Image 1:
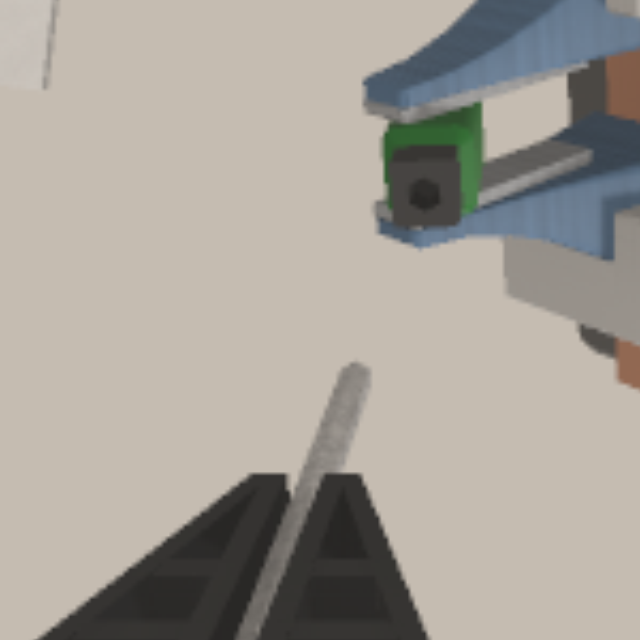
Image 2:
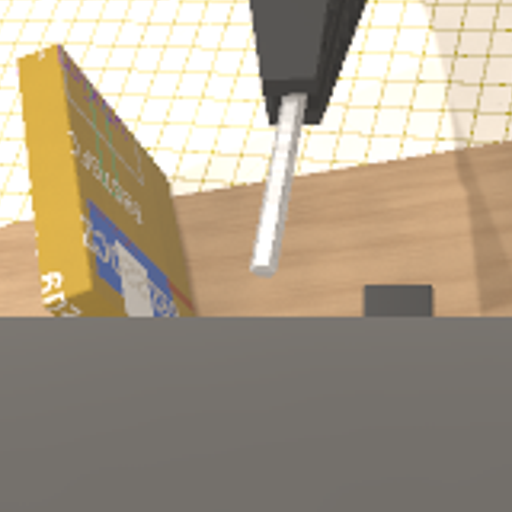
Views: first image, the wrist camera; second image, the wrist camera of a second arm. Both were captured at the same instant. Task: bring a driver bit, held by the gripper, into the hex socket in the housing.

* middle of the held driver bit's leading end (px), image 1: (356, 375)
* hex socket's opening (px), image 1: (424, 194)
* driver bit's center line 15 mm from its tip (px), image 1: (332, 441)
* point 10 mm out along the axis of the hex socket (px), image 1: (414, 231)
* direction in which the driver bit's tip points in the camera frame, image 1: [0.00, -0.24, 0.97]
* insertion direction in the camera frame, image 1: [0.00, -0.33, 0.94]
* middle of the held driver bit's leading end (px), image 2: (262, 271)
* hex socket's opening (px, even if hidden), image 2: (397, 302)
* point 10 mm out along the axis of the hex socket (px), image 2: (395, 226)
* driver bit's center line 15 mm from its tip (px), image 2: (280, 174)
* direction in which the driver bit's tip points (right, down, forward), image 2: [-0.09, 0.85, -0.52]
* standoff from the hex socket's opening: 9 mm
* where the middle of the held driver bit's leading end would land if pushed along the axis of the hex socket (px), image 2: (258, 335)
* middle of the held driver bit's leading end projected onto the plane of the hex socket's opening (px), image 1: (367, 336)

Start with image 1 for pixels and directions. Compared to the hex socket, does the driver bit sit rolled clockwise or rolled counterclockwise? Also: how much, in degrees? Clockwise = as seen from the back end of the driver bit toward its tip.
Hard to tell from this view: somewhere between 7° clockwise and 24° counterclockwise. I'd look again from closer, or from another side.

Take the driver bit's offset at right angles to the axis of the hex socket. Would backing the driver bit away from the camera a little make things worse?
Yes

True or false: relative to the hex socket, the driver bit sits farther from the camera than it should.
True

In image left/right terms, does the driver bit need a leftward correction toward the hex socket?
No

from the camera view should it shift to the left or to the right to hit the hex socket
to the right

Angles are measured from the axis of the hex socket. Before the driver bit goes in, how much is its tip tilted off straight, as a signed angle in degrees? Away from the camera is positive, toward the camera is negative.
+5°

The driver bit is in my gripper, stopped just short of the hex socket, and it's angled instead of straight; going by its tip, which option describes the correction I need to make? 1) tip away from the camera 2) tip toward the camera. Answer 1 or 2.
2

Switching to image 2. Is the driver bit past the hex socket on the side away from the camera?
Yes

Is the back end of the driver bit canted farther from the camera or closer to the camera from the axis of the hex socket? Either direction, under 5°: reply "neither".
neither
